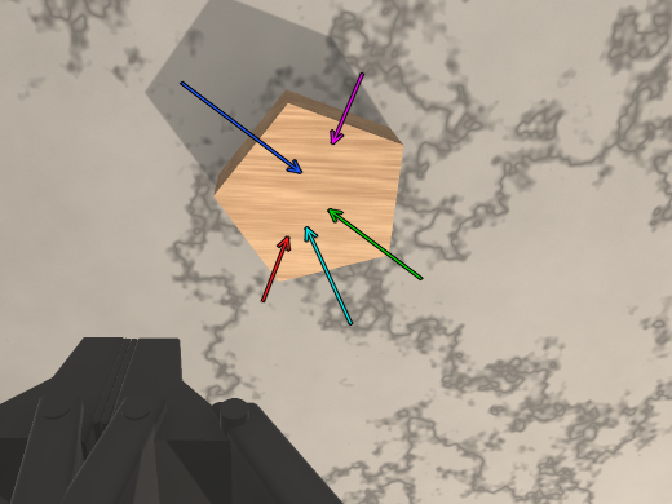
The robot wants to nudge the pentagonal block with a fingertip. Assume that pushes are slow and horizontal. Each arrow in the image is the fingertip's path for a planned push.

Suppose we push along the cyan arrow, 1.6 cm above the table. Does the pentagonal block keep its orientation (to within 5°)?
No
